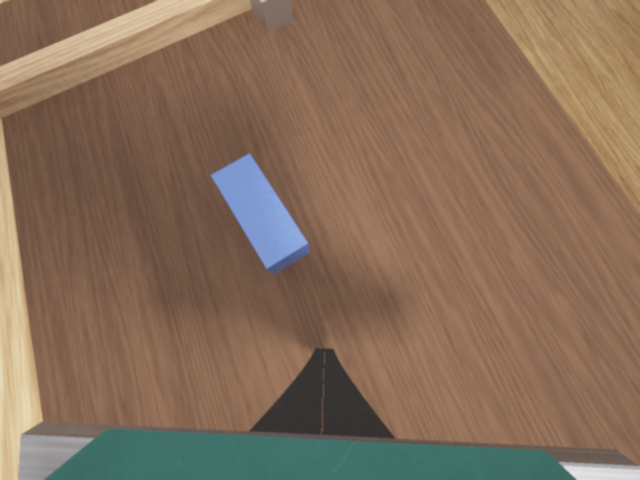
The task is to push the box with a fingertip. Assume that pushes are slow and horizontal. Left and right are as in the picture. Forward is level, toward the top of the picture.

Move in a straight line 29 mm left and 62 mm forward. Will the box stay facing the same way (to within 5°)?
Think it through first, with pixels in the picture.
The push goes from (324, 355) to (270, 235).
In the picture, it goes mostly up.
The center of mass is at (261, 214).
The push's line passes through the center of mass.
Pushing up, through the center of mass, slides it with almost no turn.
Answer: Yes.

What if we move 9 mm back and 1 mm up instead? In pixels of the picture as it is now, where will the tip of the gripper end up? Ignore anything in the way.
(324, 375)
